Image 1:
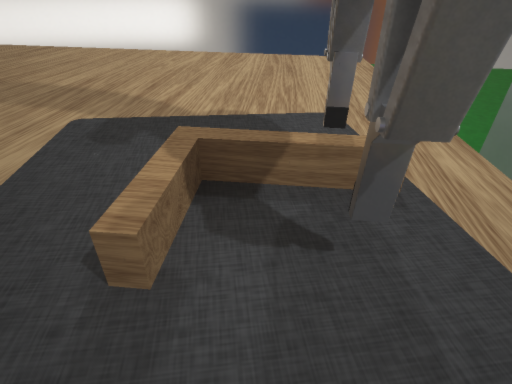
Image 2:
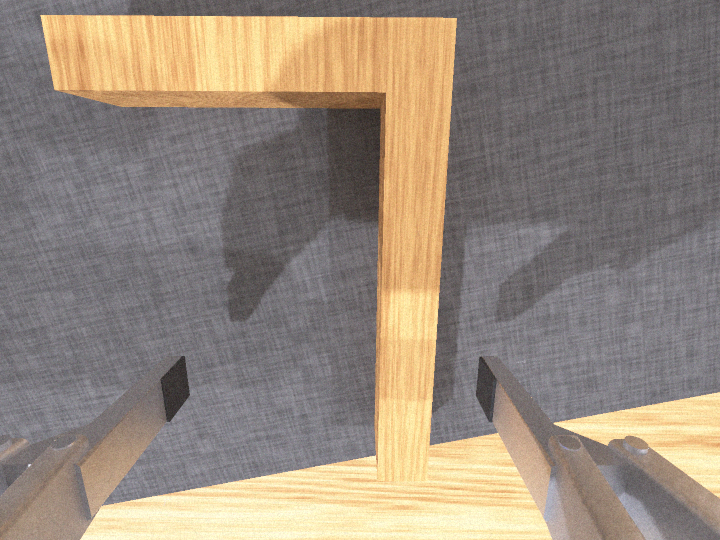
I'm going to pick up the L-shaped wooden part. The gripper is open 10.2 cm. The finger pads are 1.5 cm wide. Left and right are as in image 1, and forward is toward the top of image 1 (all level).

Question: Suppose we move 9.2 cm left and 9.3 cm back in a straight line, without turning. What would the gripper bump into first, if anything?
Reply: The L-shaped wooden part
